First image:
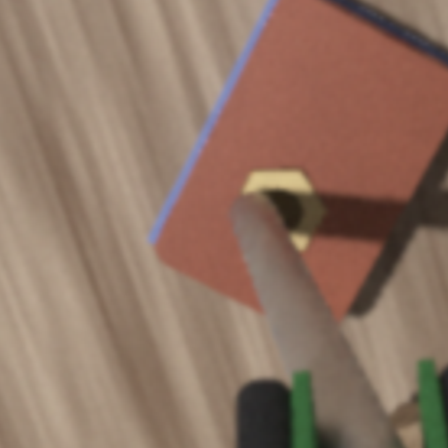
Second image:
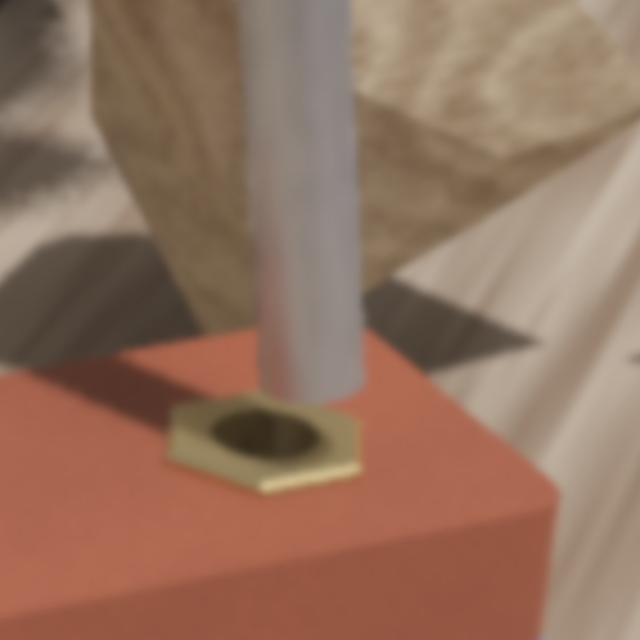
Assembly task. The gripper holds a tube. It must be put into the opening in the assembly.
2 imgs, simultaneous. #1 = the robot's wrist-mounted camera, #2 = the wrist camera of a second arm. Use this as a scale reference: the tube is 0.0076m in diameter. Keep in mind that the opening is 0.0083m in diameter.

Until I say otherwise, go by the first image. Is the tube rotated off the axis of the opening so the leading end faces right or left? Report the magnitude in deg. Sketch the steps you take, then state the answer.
Leading end at [252, 214]
50 mm back along its center line: [286, 288]
If it were straight, that would be at [234, 295]
The difference has a component of 51.8 px right
At about 7.67 px/mm, that's 51.8 / 7.67 = 6.8 mm
Its tail end leans asin(6.8 / 50) = 8° that way, so its leading end points left
Answer: Left, 8 degrees
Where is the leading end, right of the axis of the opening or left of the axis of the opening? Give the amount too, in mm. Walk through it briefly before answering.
Leading end at [252, 214], opening at [278, 211]
Gap along the axis ≈ 5.7 mm
Pushed straight in, it lands at [254, 207]
Its miss has a component of 24.0 px left
Scale that way ≈ 5.99 px/mm
Offset = 24.0 / 5.99 = 4.0 mm
Answer: Left, 4.0 mm
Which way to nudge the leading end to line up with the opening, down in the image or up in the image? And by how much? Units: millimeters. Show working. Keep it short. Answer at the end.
Leading end at [252, 214], opening at [278, 211]
Gap along the axis ≈ 5.7 mm
Pushed straight in, it lands at [254, 207]
Its miss has a component of 4.7 px up in the image
Scale that way ≈ 5.89 px/mm
Offset = 4.7 / 5.89 = 0.8 mm
Answer: Down, 0.8 mm
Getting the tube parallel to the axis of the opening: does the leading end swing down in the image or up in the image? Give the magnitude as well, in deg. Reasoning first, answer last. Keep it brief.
Leading end at [252, 214]
50 mm back along its center line: [286, 288]
If it were straight, that would be at [234, 295]
The difference has a component of 5.6 px up in the image
At about 7.4 px/mm, that's 5.6 / 7.4 = 0.8 mm
Its tail end leans asin(0.8 / 50) = 1° that way, so its leading end points down in the image
Answer: Up, 1 degree
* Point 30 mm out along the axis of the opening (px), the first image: [272, 254]
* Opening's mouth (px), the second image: [265, 434]
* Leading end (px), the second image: [311, 383]
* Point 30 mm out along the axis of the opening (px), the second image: [297, 51]
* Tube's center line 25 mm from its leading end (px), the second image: [296, 51]
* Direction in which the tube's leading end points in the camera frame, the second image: [0.11, 0.88, 0.45]
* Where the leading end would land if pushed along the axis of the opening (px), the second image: [305, 454]
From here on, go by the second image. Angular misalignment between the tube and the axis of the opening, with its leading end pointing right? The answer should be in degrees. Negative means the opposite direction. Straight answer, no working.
7
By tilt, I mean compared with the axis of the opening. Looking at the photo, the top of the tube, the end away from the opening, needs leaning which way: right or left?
right
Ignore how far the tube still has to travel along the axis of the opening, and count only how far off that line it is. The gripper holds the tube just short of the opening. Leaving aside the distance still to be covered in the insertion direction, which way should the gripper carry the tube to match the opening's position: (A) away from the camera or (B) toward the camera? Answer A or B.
A
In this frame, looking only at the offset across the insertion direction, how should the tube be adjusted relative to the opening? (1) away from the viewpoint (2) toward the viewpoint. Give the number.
1
